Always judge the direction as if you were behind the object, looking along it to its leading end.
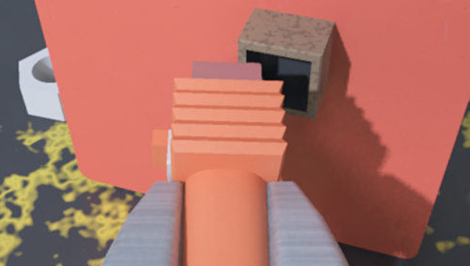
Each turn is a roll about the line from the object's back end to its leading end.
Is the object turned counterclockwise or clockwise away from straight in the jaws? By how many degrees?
3° clockwise
